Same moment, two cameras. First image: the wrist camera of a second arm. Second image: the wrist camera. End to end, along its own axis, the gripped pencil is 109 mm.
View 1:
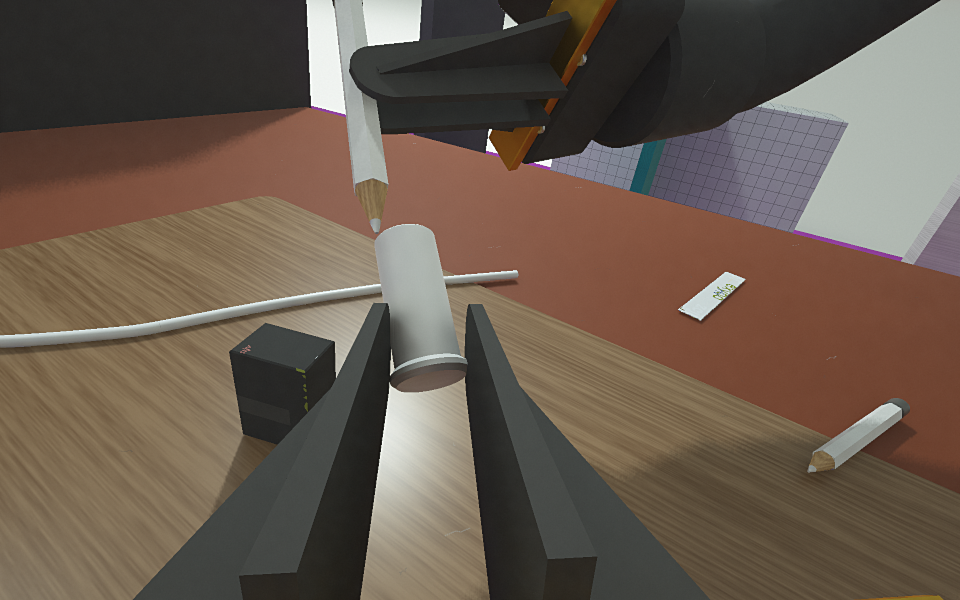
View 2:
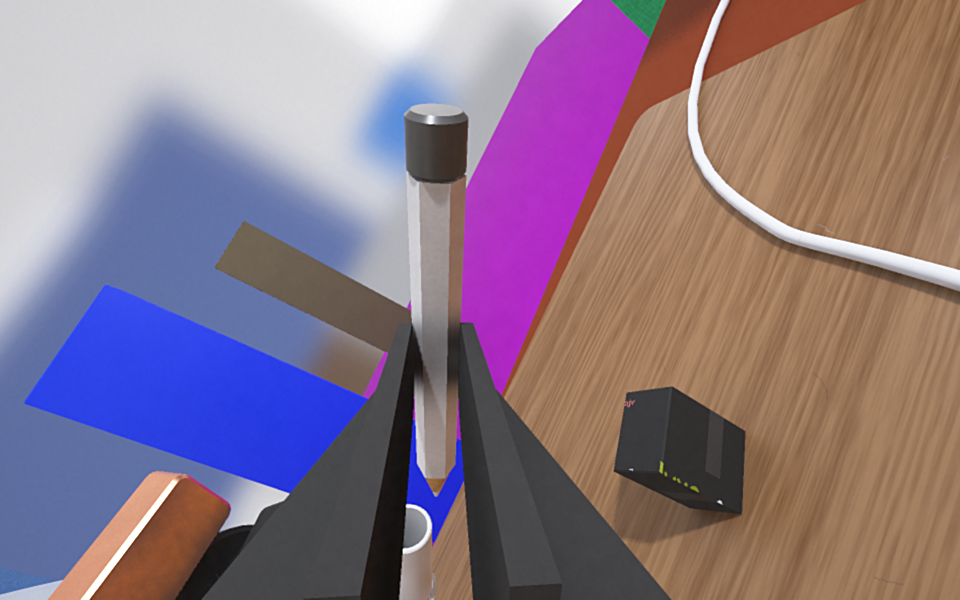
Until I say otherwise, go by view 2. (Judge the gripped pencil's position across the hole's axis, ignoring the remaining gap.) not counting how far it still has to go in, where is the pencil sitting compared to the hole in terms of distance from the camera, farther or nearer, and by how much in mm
farther, 4.2 mm
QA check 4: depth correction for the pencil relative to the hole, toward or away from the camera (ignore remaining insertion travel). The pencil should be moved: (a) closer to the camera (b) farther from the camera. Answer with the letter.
a
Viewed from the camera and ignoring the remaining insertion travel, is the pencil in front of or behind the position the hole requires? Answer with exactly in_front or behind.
behind
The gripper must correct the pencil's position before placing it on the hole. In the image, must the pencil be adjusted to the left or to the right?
To the left
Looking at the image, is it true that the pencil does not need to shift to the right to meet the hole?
Yes
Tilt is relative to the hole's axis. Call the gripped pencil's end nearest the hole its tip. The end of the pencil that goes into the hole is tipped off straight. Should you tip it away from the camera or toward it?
toward
